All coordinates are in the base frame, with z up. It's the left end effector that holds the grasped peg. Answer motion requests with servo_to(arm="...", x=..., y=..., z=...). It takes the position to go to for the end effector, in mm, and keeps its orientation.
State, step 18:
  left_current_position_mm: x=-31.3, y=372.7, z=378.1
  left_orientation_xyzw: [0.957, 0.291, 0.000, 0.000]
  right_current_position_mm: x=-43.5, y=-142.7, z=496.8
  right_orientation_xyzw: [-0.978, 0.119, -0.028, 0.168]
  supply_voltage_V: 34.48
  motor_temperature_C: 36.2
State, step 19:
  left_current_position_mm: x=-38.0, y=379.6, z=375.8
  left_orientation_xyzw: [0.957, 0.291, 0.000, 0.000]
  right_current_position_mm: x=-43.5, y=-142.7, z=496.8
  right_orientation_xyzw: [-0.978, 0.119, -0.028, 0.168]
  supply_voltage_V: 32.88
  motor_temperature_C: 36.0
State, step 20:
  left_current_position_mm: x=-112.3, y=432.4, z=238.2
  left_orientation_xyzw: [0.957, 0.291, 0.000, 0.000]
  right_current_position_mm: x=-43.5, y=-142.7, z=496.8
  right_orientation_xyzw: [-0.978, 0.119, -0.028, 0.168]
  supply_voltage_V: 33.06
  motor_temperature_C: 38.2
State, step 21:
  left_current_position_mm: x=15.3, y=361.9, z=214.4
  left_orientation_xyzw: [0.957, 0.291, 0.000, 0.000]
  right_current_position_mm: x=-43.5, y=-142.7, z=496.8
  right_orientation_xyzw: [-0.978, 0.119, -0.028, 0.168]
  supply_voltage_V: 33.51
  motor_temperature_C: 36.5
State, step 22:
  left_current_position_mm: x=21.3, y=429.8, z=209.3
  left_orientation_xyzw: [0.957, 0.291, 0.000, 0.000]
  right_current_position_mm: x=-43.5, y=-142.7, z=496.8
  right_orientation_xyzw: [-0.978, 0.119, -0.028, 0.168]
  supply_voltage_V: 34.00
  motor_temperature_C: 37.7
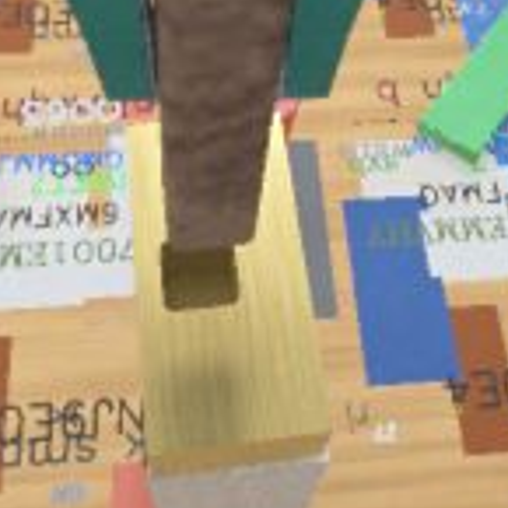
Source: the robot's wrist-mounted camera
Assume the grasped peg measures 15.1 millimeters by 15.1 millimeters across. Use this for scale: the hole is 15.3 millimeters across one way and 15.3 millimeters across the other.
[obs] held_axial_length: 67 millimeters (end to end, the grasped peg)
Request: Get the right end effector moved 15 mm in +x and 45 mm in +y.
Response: servo_to(arm="right", x=-28.5, y=-97.7, z=496.8)
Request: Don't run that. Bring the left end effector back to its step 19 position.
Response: servo_to(arm="left", x=-38.0, y=379.6, z=375.8)
